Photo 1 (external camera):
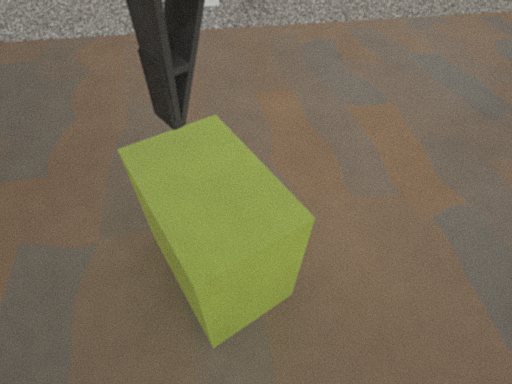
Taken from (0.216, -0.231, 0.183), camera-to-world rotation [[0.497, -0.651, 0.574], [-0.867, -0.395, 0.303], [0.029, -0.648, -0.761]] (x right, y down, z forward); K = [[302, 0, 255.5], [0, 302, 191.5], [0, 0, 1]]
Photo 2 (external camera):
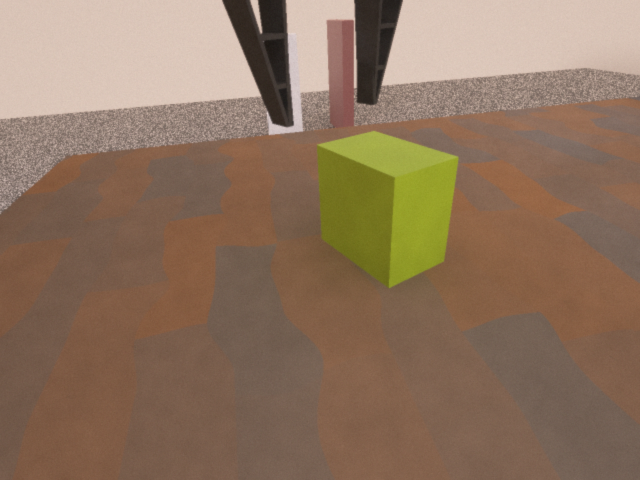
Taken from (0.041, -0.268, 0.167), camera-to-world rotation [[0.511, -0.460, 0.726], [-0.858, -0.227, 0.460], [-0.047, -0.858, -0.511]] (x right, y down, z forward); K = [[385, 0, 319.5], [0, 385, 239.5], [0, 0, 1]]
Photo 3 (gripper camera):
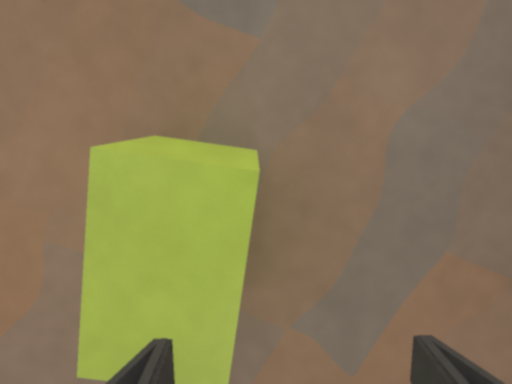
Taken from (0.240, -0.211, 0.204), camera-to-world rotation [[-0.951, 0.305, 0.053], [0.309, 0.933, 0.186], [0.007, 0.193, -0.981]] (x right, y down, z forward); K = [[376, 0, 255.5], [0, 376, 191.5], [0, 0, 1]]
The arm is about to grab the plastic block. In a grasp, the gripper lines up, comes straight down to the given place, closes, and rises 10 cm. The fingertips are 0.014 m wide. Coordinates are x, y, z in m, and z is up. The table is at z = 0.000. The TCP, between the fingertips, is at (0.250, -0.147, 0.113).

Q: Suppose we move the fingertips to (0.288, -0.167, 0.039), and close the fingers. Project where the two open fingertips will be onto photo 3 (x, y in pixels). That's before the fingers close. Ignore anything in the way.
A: (113, 244) and (253, 242)

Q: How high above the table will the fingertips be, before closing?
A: 0.039 m

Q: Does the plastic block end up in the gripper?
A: Yes.

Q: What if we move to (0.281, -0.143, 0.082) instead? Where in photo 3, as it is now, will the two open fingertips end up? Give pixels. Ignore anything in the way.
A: (115, 339) and (294, 337)

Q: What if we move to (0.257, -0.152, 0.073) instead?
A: (174, 287) and (345, 285)

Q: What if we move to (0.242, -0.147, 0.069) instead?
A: (217, 281) and (384, 279)
